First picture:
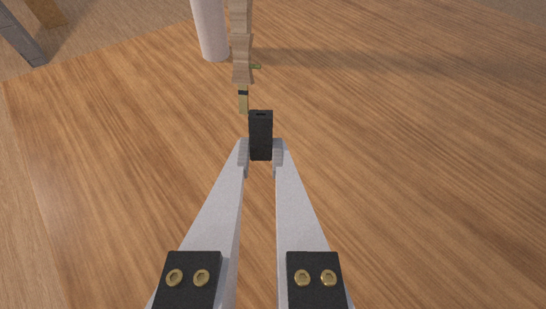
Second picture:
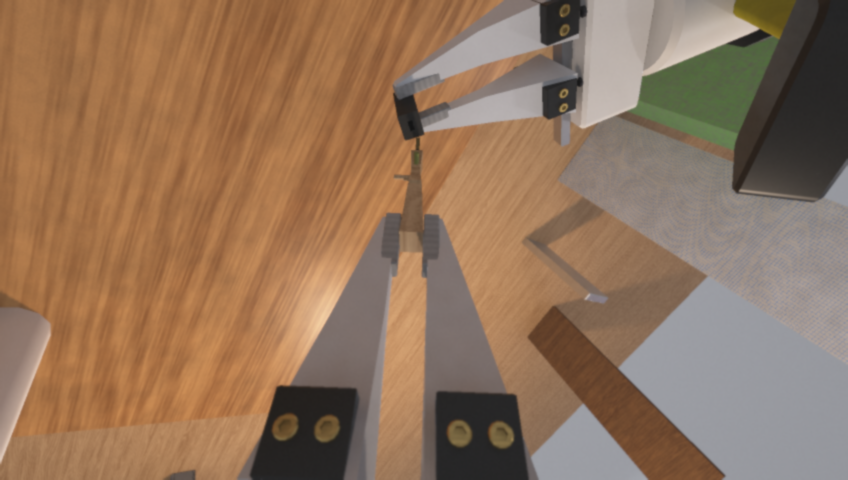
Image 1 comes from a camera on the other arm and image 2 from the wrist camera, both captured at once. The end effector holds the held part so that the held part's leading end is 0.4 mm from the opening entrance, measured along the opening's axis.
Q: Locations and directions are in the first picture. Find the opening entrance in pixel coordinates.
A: (260, 113)
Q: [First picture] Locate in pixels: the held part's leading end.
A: (244, 113)
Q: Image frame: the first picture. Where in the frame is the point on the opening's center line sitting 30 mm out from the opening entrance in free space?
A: (260, 55)
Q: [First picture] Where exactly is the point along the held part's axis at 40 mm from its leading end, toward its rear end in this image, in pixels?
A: (241, 28)
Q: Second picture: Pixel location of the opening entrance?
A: (411, 126)
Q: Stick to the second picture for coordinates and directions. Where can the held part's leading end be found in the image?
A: (418, 141)
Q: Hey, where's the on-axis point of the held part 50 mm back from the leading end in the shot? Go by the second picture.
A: (413, 208)
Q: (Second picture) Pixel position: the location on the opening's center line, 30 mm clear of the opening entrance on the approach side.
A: (418, 159)
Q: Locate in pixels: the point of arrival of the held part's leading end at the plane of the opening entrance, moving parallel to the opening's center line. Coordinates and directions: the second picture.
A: (418, 141)
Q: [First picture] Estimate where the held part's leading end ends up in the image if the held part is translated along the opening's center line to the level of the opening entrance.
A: (244, 114)
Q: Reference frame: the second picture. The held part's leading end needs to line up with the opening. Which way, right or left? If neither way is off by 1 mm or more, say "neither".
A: Left
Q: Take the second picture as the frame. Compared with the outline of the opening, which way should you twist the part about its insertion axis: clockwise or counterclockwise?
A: Twist it counterclockwise.
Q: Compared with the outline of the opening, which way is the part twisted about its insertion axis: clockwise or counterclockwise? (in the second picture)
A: It's twisted clockwise.
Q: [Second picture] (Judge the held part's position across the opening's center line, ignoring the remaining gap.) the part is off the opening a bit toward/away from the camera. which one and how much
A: away, 8.8 mm
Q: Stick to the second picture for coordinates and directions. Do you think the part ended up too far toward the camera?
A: No
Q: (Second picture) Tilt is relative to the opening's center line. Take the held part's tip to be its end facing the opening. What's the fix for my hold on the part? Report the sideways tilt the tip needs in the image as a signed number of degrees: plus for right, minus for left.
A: -9°
